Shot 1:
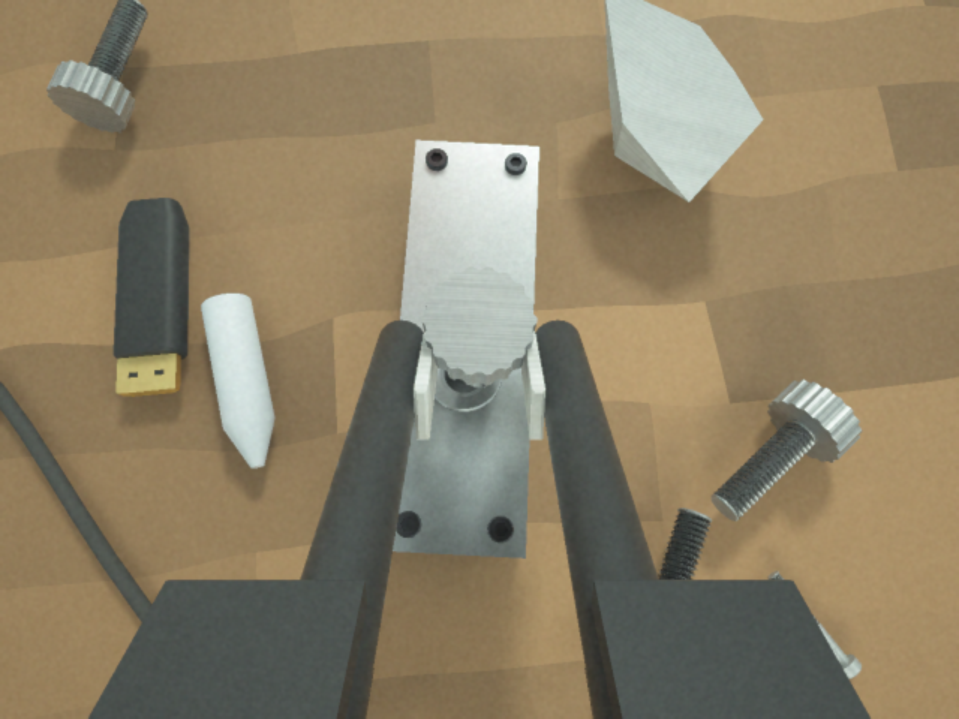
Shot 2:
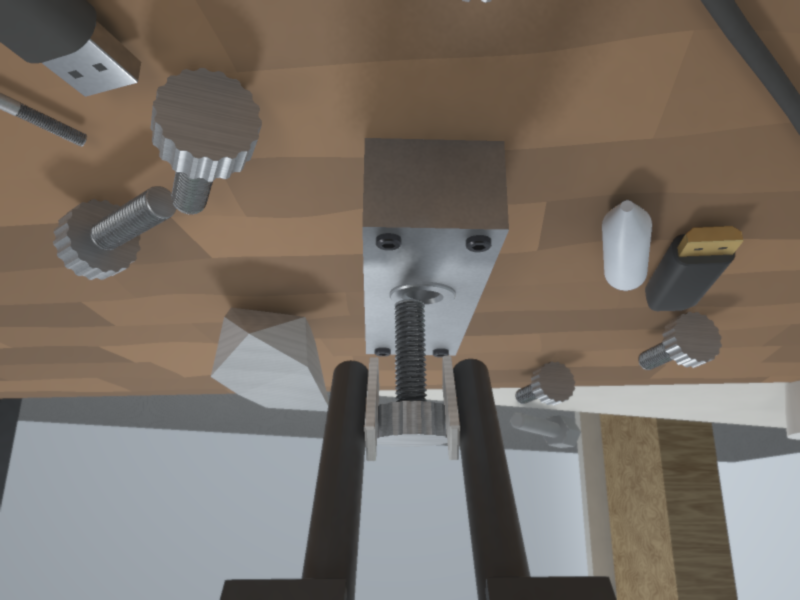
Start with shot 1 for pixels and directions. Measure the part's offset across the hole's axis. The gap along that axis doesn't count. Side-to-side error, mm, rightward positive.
3 mm

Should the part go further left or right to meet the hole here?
left

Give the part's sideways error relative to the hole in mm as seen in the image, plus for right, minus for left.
+3 mm
